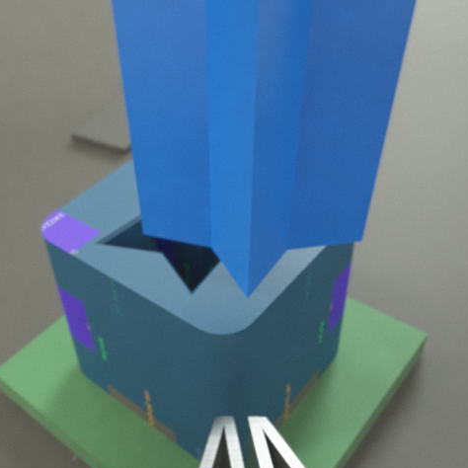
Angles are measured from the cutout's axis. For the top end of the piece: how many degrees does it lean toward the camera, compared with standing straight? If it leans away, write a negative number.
+5°
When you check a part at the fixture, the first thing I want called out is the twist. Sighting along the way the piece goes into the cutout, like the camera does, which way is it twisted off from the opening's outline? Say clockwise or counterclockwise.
clockwise
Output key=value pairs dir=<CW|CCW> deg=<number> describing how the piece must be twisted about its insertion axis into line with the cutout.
dir=CCW deg=2
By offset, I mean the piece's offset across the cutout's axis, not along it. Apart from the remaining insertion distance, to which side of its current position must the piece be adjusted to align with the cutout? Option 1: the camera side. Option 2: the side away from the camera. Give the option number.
2
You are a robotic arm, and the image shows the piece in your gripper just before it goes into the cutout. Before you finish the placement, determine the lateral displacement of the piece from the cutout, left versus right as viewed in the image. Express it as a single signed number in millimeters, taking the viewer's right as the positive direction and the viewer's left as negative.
+11 mm
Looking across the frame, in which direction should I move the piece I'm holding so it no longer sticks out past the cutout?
To the left.
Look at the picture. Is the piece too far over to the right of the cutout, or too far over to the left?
right
